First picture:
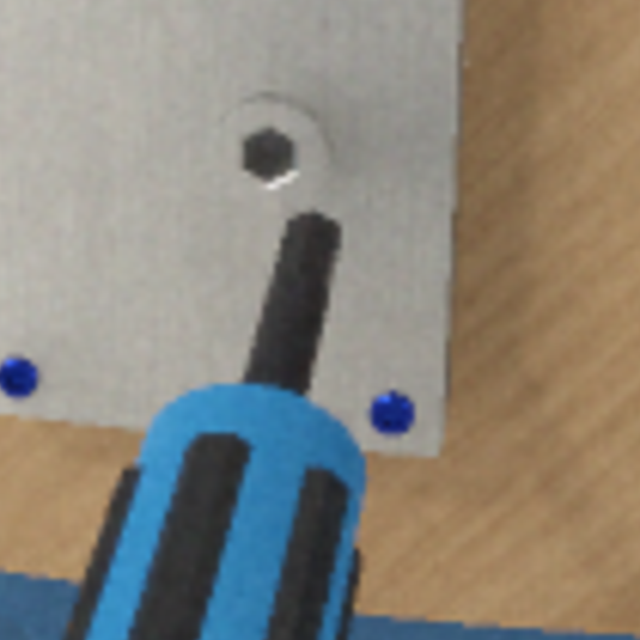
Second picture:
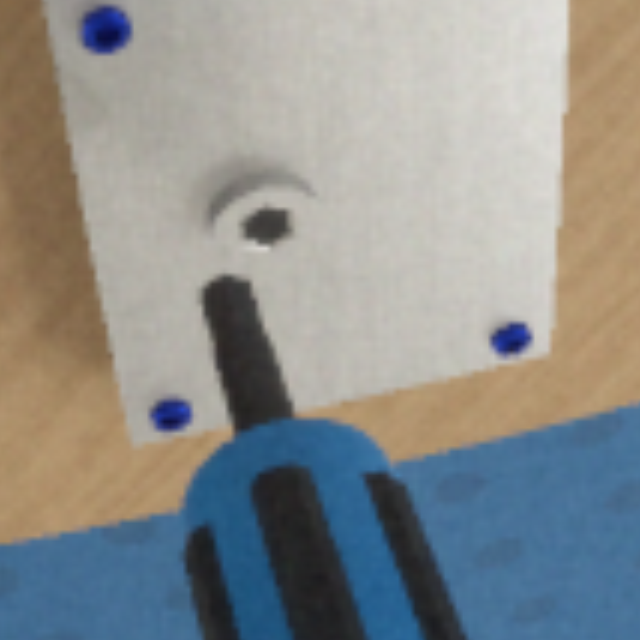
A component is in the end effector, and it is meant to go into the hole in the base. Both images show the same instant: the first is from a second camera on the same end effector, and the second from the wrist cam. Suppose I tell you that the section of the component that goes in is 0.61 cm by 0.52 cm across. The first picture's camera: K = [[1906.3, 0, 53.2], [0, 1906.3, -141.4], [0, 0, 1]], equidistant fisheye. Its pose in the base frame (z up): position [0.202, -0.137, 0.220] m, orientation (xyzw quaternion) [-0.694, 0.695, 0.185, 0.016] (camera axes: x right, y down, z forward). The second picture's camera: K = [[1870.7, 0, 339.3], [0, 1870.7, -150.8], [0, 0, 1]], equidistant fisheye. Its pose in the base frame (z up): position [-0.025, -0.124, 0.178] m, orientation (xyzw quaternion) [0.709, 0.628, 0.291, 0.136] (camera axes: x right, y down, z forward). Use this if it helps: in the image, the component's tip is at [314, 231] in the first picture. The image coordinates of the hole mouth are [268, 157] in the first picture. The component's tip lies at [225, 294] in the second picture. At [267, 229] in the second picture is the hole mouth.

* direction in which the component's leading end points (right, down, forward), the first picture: [0.26, -0.45, 0.85]
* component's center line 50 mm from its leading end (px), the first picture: [215, 612]

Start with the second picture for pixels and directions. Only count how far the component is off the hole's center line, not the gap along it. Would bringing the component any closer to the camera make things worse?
Yes
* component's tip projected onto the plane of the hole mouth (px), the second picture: [205, 222]
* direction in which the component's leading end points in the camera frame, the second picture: [-0.22, -0.36, 0.91]
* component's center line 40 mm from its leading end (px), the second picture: [305, 552]
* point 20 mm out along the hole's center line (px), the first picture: [230, 237]
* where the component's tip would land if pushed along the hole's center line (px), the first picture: [330, 188]
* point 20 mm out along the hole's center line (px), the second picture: [309, 366]

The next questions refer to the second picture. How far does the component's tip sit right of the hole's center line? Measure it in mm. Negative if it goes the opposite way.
-6

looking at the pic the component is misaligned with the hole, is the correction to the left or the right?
to the right

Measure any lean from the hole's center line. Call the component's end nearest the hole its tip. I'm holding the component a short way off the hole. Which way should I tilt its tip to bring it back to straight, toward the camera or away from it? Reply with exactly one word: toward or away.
toward

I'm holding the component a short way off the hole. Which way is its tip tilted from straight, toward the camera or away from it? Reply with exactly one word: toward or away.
away
